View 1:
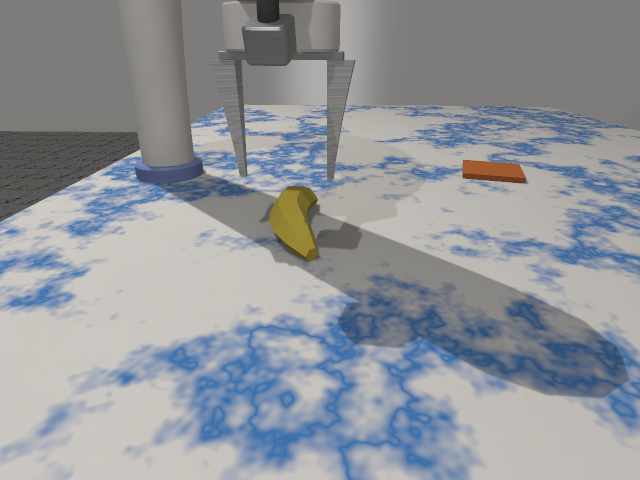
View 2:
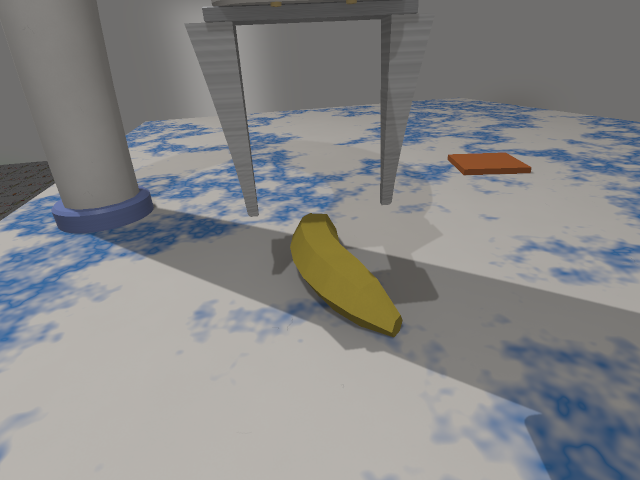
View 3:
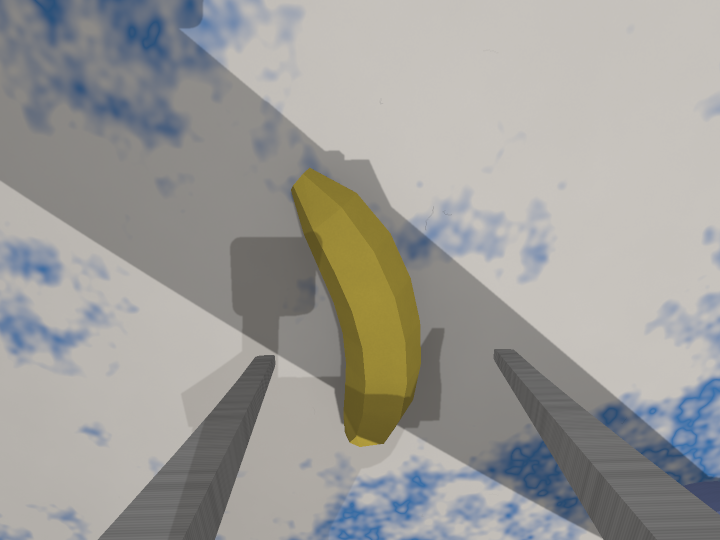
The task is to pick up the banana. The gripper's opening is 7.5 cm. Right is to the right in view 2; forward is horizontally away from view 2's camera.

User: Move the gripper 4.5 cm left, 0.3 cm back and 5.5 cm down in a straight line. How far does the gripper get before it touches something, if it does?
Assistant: About 3.8 cm
